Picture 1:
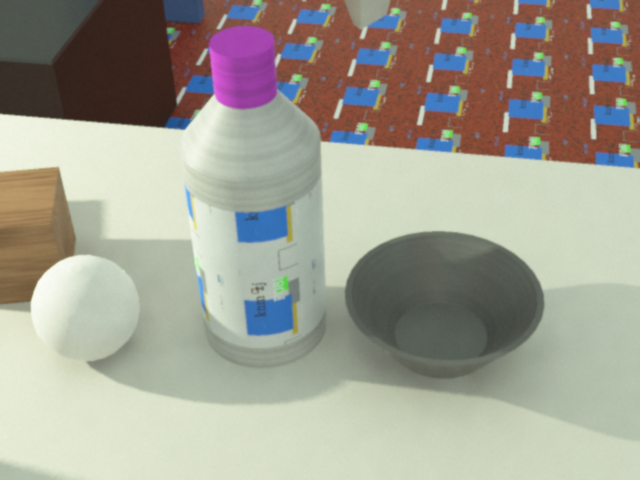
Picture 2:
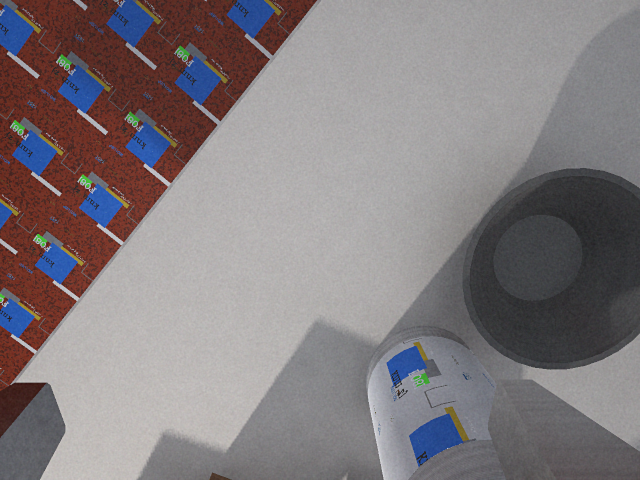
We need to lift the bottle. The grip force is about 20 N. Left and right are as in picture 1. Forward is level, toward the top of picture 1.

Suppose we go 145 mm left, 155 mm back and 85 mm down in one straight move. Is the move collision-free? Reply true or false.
false
